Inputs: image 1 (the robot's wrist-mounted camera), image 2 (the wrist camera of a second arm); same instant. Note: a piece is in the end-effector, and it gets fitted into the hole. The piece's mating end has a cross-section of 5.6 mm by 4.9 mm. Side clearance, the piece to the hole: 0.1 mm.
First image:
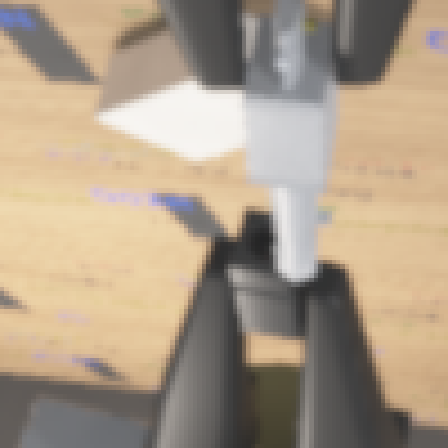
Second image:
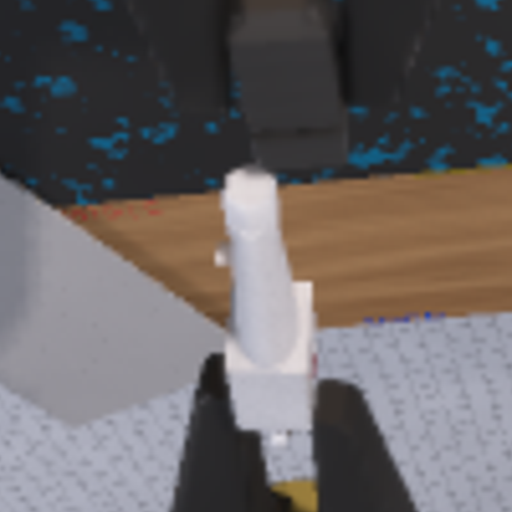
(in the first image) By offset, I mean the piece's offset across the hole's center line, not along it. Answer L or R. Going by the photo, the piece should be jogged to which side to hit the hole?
L

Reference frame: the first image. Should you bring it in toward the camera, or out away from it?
Out away from it

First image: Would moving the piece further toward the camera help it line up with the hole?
No

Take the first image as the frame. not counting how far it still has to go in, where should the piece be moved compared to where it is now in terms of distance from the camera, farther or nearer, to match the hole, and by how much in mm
farther, 6.0 mm

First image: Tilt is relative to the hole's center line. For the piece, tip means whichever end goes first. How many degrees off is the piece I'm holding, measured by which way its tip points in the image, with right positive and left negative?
-3°

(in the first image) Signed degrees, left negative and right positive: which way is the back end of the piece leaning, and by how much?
+3°
